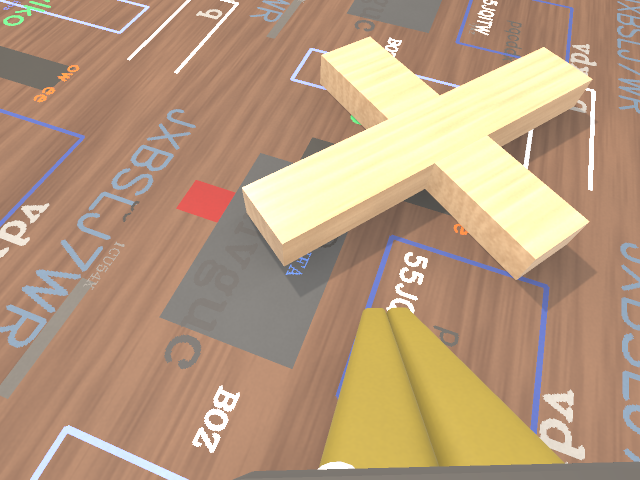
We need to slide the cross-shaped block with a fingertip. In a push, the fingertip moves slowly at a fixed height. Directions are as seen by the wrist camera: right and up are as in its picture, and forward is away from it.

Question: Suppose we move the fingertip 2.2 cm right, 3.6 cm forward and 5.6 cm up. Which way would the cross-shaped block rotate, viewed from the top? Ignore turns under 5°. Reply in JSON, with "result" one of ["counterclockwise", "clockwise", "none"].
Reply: {"result": "none"}
